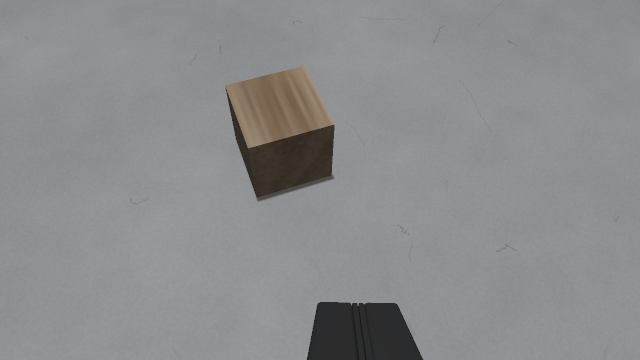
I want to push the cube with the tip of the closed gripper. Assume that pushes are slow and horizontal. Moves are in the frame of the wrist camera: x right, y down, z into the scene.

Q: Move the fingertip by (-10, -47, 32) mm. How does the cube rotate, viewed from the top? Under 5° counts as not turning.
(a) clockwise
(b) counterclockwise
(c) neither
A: b

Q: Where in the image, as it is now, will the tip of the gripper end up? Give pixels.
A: (317, 135)

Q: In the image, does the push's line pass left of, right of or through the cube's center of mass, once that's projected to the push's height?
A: Right of it
